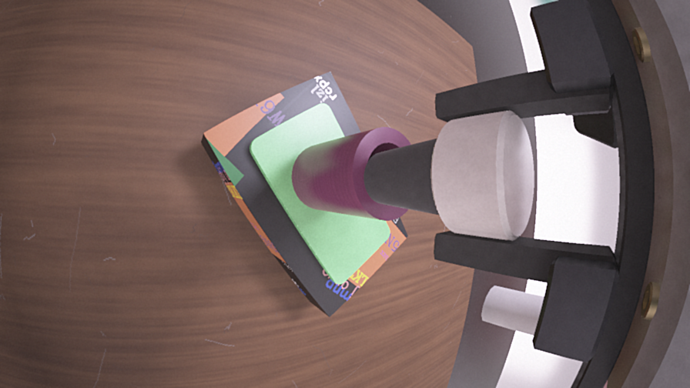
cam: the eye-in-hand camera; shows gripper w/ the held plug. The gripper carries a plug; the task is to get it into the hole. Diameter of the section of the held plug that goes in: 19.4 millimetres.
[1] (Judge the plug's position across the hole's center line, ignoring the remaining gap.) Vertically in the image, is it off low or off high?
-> Low
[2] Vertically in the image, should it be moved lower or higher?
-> Higher
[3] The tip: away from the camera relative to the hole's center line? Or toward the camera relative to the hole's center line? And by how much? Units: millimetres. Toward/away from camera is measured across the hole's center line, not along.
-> Toward, 3.5 mm
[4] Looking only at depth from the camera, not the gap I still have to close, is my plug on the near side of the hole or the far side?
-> It's on the near side.
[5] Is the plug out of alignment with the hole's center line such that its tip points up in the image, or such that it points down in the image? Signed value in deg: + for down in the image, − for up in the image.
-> 0
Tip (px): [383, 178]
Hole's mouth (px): [390, 173]
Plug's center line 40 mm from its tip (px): [509, 175]
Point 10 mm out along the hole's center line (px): [414, 172]
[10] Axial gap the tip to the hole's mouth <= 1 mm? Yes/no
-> Yes
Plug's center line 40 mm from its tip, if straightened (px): [509, 176]
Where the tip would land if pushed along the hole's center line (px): [382, 178]
